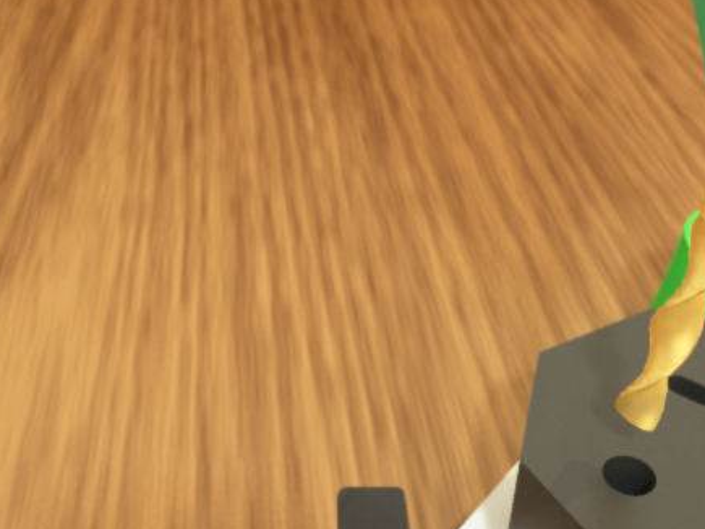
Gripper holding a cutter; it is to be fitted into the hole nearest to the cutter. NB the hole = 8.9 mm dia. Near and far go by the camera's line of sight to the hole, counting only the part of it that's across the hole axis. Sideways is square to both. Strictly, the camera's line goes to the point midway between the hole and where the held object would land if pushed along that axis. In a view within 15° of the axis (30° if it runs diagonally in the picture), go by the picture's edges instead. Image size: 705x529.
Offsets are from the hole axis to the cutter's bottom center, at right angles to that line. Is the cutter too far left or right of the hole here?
left
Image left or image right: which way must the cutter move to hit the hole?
Image right
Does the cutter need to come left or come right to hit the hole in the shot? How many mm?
Right, 1.5 mm
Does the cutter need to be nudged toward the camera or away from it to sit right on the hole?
Toward it
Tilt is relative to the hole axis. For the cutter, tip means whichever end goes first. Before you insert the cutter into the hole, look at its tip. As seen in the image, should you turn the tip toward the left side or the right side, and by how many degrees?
The right side, 7 degrees
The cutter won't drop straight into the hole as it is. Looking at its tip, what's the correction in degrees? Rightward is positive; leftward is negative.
+7°
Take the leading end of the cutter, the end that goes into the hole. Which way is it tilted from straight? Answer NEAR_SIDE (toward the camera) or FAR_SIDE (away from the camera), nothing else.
FAR_SIDE
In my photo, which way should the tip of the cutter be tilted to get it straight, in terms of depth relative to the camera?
Toward the camera
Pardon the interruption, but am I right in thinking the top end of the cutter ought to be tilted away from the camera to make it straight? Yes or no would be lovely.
Yes
